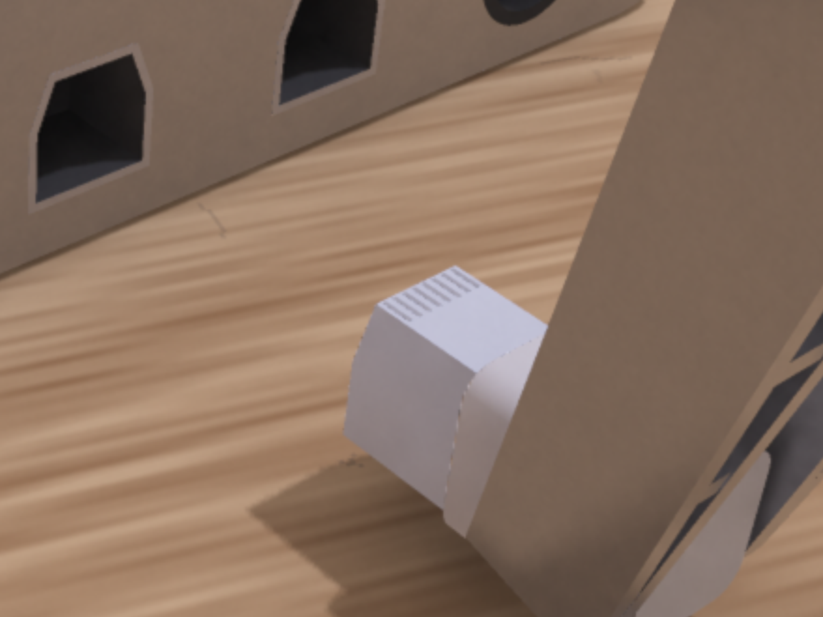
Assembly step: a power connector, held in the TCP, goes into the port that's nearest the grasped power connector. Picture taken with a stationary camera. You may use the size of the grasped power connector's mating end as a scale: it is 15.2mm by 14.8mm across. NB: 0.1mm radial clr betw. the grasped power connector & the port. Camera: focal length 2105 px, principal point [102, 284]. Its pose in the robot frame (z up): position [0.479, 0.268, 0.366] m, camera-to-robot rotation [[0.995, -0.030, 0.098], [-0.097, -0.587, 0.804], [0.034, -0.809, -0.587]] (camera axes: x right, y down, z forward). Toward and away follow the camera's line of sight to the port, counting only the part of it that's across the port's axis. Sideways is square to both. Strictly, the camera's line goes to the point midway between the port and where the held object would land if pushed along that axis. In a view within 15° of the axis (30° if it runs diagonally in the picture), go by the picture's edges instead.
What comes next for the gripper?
It's lined up and straight, so slide it straight in.

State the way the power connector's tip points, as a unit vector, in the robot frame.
[-0.54, 0.84, 0.00]

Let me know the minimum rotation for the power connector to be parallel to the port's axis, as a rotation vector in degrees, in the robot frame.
[0, 0, 0]

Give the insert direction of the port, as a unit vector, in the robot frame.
[-0.54, 0.84, 0.00]

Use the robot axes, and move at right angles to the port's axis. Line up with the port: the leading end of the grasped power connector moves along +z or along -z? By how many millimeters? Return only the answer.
0.0 mm

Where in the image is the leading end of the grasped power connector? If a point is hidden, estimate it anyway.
[405, 345]

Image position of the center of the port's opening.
[91, 125]

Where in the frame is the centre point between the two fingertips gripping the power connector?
[616, 541]

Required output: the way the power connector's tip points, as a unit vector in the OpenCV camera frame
[-0.62, -0.48, 0.62]

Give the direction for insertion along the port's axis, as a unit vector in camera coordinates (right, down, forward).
[-0.62, -0.48, 0.62]

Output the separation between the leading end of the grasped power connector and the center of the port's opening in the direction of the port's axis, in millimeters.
49.4

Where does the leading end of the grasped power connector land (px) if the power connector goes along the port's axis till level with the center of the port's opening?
[91, 125]

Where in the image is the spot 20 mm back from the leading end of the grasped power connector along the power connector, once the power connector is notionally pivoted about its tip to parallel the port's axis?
[561, 454]
